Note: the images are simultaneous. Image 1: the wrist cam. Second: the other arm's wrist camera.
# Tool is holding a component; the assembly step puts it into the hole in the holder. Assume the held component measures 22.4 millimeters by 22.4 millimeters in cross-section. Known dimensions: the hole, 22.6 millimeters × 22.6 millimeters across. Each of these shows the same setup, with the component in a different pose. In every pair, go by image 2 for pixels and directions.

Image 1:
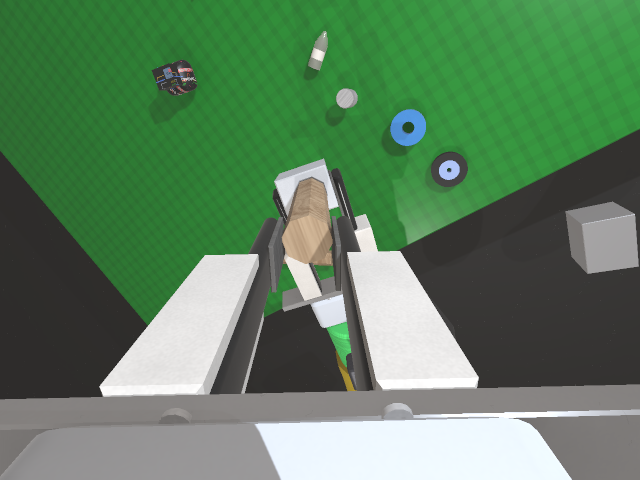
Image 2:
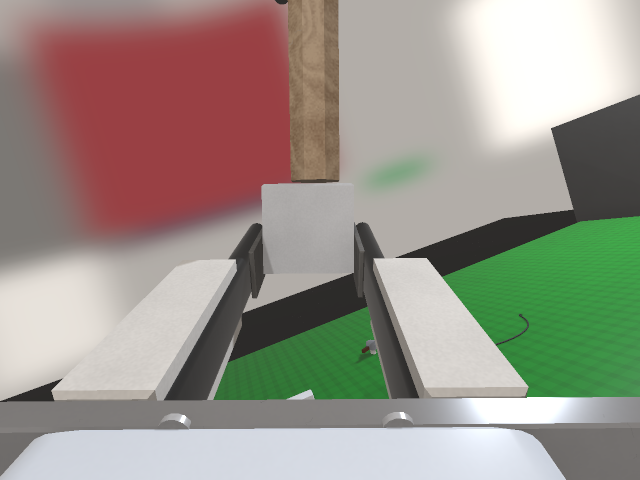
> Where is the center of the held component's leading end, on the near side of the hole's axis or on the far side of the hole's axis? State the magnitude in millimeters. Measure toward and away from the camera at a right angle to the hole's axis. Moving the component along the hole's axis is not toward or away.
0 mm
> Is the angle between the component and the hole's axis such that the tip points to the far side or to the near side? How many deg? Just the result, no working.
0.1 degrees to the far side

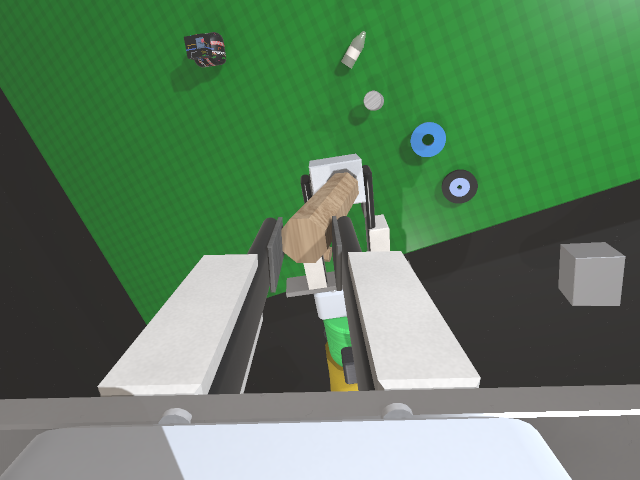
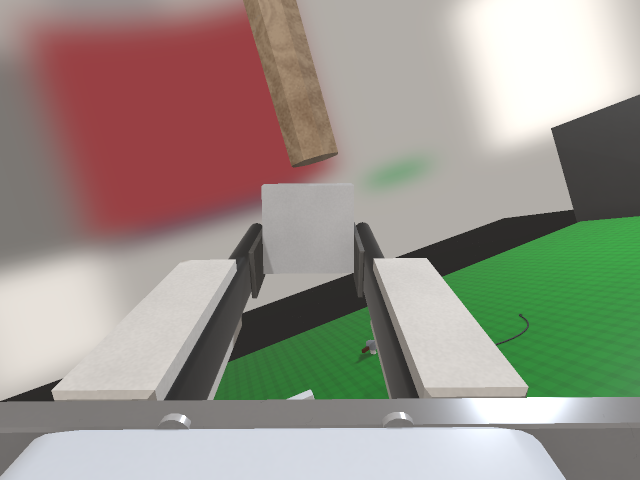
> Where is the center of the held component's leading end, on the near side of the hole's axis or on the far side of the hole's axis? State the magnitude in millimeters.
0 mm
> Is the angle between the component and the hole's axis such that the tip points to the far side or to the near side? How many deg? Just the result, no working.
0.9 degrees to the far side

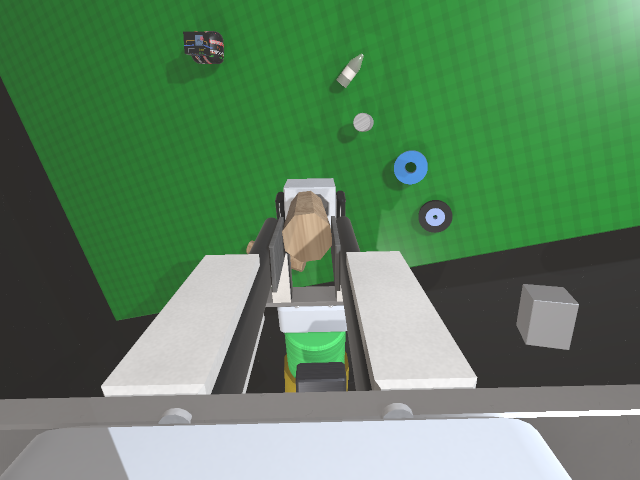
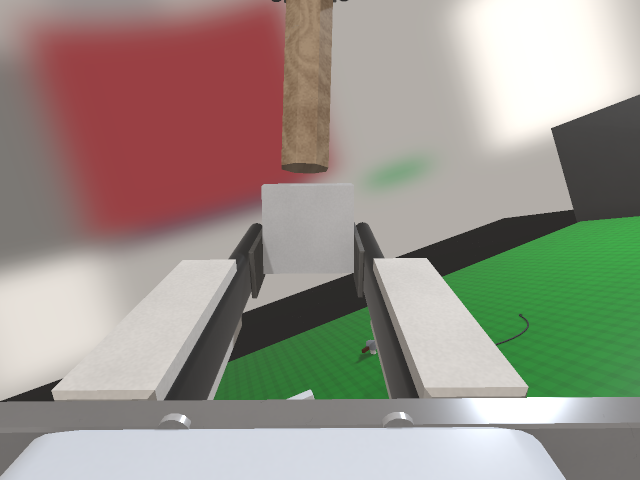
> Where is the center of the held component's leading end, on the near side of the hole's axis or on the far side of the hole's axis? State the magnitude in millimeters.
5 mm to the far side
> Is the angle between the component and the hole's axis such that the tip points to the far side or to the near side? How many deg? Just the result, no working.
5.8 degrees to the near side

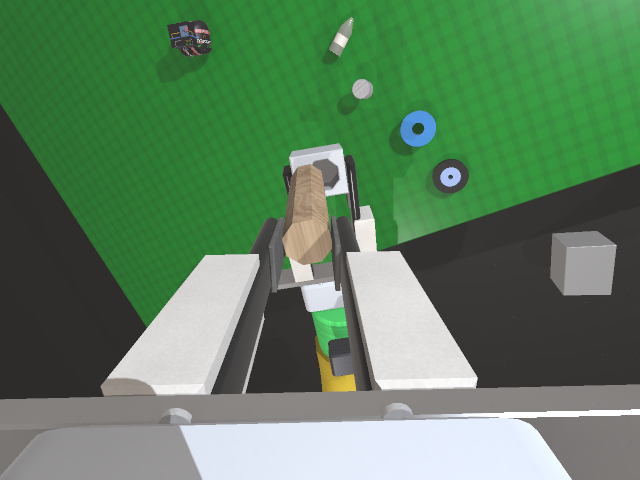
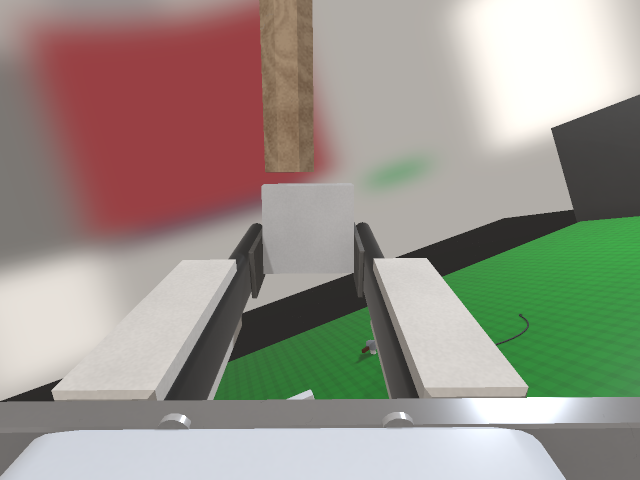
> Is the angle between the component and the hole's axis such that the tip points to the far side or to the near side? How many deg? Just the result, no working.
5.8 degrees to the far side

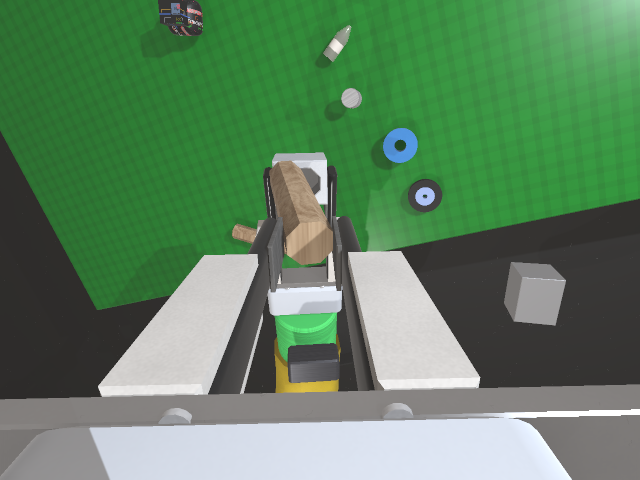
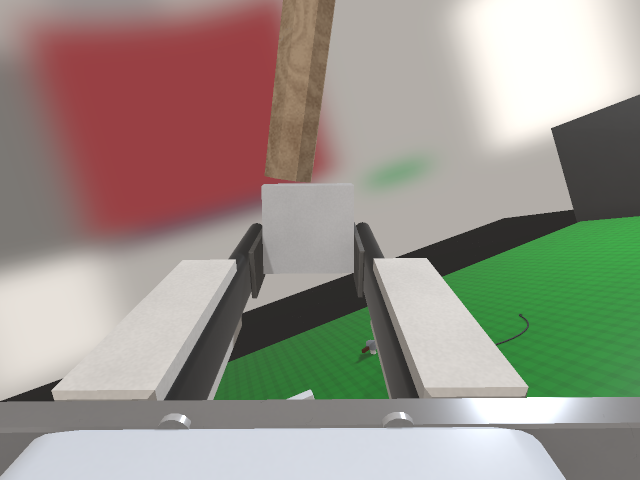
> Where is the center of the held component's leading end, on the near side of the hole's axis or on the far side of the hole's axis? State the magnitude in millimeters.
8 mm to the far side
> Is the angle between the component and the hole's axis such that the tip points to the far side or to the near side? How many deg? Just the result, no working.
7.8 degrees to the far side
